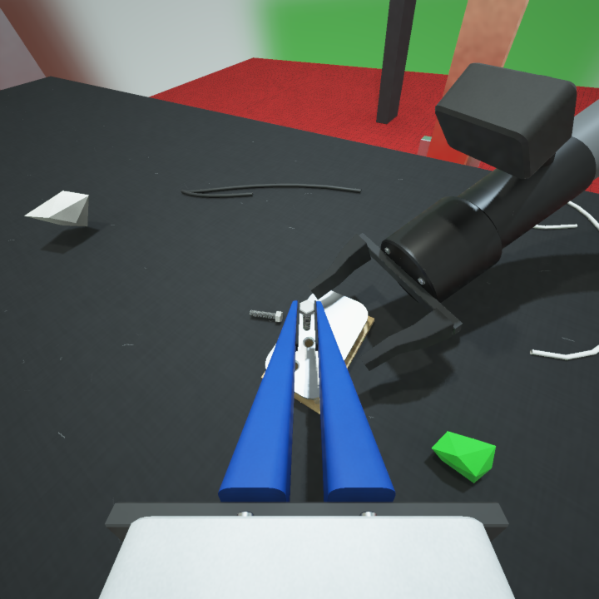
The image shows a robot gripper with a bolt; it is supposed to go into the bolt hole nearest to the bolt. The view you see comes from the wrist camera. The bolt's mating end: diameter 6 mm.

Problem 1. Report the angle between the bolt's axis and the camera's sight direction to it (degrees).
28°
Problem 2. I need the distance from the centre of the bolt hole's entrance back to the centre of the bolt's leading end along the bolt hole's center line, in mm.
14.5 mm
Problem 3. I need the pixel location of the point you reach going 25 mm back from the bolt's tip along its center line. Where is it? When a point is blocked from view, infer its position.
x=306, y=310
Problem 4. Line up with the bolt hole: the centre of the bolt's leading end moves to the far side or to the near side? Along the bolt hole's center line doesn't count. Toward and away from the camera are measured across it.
Near side
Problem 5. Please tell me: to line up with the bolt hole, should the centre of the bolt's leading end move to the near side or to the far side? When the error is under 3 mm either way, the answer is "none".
Near side
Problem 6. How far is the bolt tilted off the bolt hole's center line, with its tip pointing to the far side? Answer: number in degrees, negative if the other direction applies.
1
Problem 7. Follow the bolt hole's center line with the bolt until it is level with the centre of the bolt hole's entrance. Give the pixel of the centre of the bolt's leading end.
x=308, y=336
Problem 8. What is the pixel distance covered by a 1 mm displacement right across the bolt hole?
1.3
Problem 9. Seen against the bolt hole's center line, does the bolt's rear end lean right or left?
Right
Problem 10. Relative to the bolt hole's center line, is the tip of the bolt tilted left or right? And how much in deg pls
Left, 6°
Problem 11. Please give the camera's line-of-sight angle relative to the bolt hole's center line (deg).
26°
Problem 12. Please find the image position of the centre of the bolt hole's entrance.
x=308, y=342
